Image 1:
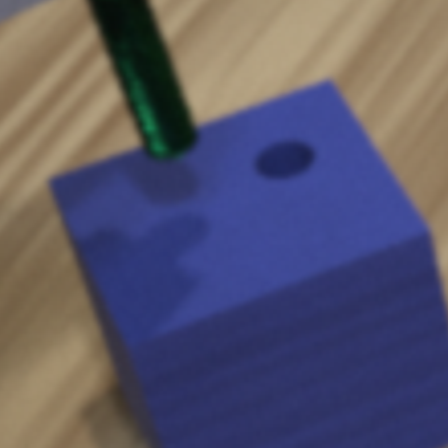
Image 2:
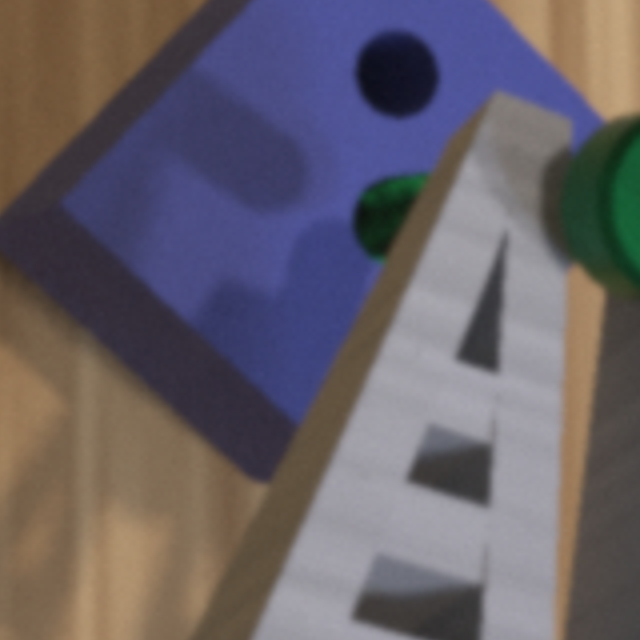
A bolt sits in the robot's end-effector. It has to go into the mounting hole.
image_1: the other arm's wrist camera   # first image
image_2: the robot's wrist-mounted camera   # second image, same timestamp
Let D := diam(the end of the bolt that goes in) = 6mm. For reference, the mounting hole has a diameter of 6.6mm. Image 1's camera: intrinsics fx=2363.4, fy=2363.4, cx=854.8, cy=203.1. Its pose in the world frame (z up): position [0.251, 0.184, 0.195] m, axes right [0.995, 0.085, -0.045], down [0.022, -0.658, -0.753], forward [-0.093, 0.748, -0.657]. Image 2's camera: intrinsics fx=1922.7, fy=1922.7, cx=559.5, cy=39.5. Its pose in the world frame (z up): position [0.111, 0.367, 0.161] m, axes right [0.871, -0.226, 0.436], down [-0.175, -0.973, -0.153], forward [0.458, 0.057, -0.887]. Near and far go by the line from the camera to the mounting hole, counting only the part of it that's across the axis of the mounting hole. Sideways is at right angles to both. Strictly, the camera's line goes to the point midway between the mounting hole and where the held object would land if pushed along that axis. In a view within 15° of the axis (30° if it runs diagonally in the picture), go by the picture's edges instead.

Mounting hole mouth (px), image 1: (284, 160)
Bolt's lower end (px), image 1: (172, 143)
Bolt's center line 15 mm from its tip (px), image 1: (129, 31)
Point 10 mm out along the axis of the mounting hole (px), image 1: (265, 88)
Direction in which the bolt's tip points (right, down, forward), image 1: [0.08, 0.72, 0.69]
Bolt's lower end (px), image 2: (392, 220)
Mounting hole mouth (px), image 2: (397, 74)
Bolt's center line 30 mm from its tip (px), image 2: (588, 210)
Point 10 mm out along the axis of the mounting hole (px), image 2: (450, 54)
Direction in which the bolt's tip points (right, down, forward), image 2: [-0.42, 0.10, 0.90]
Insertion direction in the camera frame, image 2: [-0.44, 0.15, 0.89]
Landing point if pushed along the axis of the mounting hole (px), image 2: (338, 231)
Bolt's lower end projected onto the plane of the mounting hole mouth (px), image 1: (195, 219)
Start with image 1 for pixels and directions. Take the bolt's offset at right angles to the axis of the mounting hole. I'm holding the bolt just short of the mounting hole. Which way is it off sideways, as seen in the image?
Left.
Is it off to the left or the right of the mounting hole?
left
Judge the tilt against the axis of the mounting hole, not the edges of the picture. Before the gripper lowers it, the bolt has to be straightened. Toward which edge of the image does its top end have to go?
Right
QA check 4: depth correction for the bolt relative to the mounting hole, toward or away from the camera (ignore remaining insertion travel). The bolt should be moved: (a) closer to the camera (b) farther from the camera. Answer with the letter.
b
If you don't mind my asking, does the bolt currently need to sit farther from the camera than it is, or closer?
farther
